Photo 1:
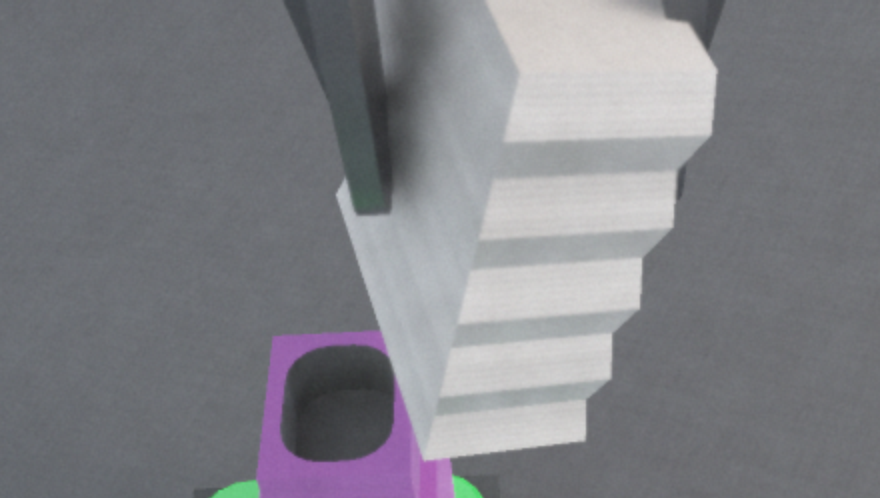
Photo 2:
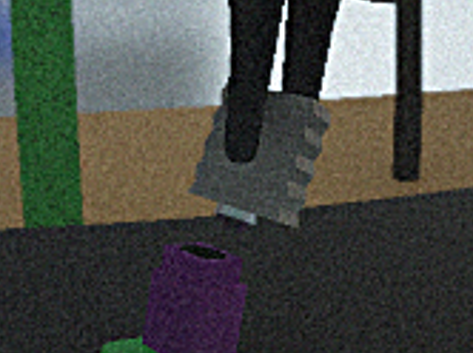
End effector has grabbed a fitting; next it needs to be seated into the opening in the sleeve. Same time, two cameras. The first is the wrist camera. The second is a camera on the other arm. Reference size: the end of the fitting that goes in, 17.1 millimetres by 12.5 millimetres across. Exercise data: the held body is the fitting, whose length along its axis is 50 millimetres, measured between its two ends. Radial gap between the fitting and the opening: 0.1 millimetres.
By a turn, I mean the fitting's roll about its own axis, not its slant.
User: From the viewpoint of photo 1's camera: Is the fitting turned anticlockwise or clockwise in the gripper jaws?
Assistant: anticlockwise
